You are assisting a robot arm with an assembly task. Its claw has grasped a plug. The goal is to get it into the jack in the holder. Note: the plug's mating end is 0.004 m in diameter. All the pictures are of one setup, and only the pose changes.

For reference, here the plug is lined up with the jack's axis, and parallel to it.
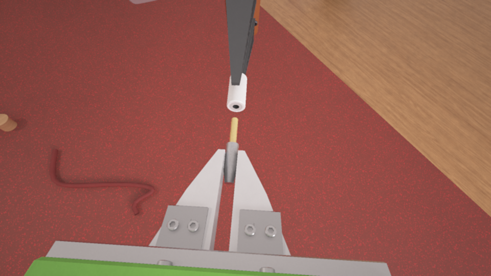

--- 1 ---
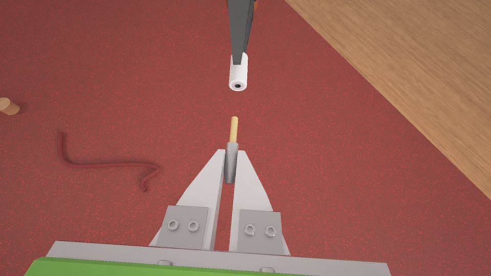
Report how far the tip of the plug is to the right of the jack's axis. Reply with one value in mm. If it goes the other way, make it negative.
-0.6
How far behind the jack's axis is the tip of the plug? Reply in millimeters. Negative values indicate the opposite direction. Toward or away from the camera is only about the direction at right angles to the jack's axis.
-1.7
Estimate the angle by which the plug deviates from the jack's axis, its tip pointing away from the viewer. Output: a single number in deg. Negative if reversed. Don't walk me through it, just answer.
2
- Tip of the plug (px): [234, 117]
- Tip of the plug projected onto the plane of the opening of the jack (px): [236, 84]
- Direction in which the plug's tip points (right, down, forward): [0.06, -0.92, 0.40]
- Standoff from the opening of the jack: 24.4 mm

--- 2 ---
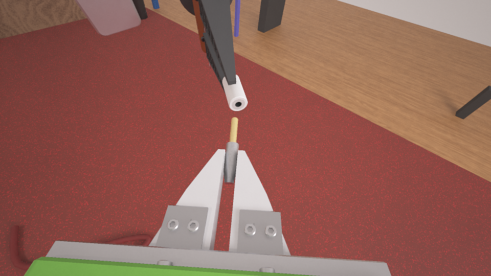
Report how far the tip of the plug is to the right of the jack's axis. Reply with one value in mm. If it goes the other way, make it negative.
-4.6
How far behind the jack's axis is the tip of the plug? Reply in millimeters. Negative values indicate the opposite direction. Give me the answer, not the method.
3.9
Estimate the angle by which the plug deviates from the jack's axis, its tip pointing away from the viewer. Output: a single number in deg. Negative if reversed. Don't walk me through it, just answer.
-6
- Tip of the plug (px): [234, 118]
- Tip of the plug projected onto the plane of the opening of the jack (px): [232, 110]
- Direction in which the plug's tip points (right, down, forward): [0.06, -0.89, 0.45]
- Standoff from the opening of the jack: 6.8 mm

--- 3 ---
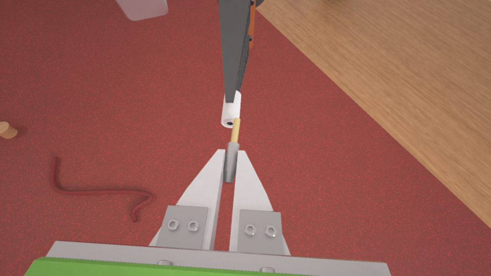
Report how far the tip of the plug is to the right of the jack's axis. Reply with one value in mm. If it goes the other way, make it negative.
4.3
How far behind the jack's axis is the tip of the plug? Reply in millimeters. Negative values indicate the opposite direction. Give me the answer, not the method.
-8.9
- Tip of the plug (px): [237, 118]
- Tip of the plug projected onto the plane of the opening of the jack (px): [237, 116]
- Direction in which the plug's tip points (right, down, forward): [0.11, -0.89, 0.45]
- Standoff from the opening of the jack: 1.7 mm

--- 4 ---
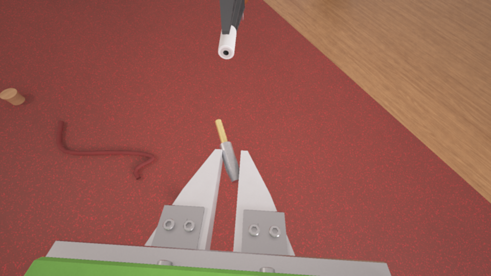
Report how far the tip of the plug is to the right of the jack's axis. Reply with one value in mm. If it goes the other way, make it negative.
0.9
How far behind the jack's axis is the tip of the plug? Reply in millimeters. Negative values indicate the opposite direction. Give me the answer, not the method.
3.9
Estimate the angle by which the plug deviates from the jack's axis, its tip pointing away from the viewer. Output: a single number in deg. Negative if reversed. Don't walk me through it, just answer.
6
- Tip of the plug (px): [217, 120]
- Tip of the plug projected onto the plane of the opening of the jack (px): [226, 57]
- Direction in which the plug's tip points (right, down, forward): [-0.29, -0.84, 0.47]
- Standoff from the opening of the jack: 56.2 mm

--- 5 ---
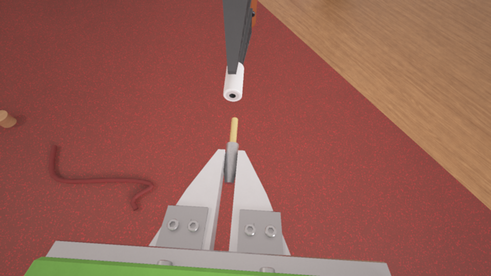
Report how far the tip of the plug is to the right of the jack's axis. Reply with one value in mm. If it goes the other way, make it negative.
2.8
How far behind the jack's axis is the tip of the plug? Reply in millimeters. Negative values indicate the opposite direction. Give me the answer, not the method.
4.2
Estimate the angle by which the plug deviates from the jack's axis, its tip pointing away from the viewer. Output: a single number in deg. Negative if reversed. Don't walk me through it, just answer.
0
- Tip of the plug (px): [234, 118]
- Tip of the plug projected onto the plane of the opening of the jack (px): [236, 100]
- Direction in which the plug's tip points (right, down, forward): [0.06, -0.89, 0.45]
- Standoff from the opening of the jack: 13.9 mm

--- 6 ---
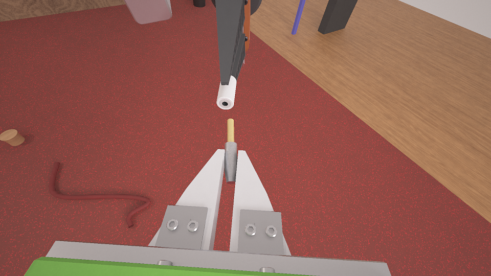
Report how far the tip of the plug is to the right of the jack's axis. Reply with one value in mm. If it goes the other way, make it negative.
5.0
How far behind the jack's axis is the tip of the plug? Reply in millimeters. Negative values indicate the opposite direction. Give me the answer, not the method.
-4.1
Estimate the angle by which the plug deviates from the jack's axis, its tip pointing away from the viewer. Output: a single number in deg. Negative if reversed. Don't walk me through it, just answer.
-3
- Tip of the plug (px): [230, 119]
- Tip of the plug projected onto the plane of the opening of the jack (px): [232, 100]
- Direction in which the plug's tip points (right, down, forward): [-0.04, -0.86, 0.51]
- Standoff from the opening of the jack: 17.3 mm

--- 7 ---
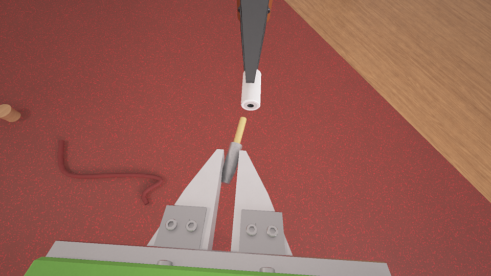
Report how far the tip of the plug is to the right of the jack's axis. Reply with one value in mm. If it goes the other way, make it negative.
-3.7
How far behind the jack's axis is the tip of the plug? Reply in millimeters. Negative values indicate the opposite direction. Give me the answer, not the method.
1.1
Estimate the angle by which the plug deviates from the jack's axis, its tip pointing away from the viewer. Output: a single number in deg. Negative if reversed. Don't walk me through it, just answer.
0
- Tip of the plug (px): [243, 117]
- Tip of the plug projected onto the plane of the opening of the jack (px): [244, 106]
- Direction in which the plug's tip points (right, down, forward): [0.24, -0.90, 0.36]
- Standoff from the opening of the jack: 8.1 mm
